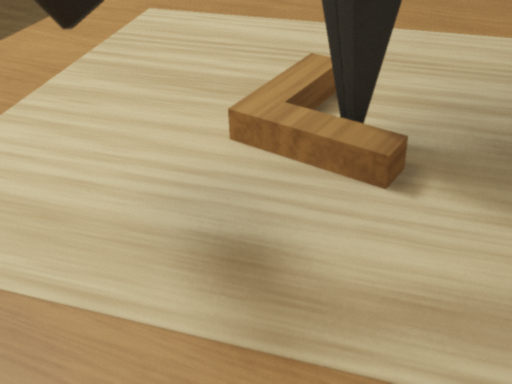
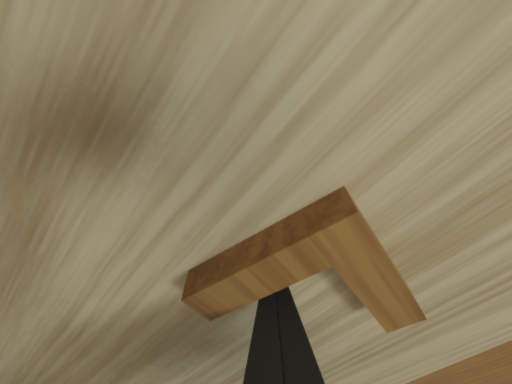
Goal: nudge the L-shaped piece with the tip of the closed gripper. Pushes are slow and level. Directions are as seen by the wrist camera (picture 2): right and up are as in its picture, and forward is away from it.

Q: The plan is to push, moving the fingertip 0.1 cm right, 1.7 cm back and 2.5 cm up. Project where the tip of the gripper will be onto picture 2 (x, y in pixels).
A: (279, 240)

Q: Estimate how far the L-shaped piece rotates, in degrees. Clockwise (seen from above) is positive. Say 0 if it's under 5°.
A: 27
